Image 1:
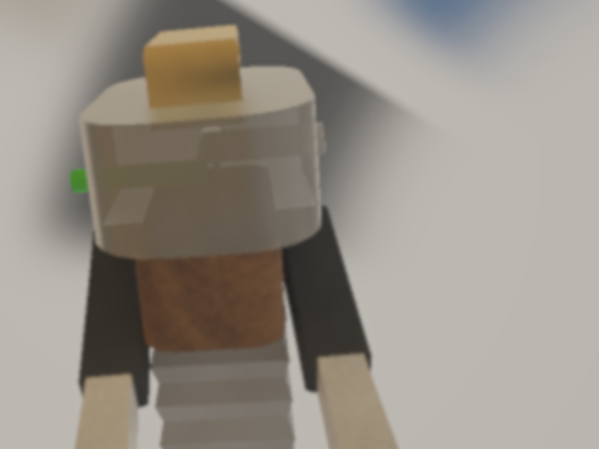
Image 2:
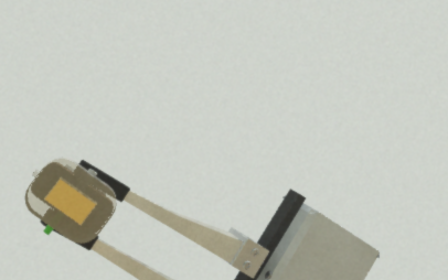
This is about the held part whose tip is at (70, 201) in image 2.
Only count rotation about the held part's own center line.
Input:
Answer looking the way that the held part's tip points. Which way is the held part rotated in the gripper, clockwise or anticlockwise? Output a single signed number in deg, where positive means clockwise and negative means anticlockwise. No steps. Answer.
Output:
-4
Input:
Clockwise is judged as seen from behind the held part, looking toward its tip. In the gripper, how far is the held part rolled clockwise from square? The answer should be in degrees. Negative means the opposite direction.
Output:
-4
